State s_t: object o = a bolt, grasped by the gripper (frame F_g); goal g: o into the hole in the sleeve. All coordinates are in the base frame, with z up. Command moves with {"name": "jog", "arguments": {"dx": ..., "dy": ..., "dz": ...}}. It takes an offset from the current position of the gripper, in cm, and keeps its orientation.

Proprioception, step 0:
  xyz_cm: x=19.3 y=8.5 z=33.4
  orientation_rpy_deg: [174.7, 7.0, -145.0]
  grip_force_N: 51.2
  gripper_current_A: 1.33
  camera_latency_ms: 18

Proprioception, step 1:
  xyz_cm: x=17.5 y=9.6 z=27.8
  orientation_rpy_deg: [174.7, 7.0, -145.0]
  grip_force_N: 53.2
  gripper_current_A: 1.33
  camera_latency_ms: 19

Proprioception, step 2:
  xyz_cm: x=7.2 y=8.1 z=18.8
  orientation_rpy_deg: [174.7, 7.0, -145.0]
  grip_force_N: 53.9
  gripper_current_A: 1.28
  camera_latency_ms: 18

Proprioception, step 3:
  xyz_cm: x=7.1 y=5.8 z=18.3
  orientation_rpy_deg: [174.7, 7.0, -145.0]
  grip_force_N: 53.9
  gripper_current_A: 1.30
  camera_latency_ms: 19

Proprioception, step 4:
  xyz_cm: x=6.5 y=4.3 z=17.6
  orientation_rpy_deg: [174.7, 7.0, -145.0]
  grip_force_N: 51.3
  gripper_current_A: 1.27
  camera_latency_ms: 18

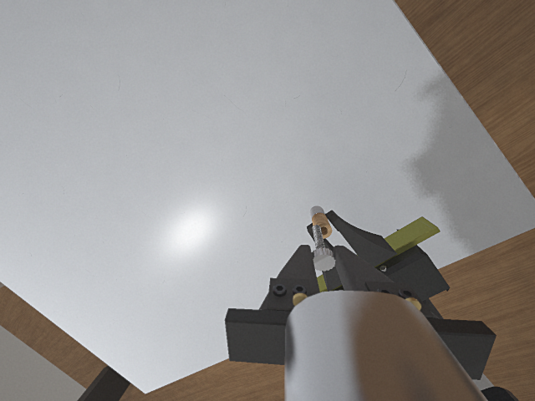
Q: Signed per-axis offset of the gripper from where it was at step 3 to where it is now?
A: x=-0.6 y=-1.5 z=-0.7

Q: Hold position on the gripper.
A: {"name": "jog", "arguments": {"dx": 0.0, "dy": 0.0, "dz": 0.0}}
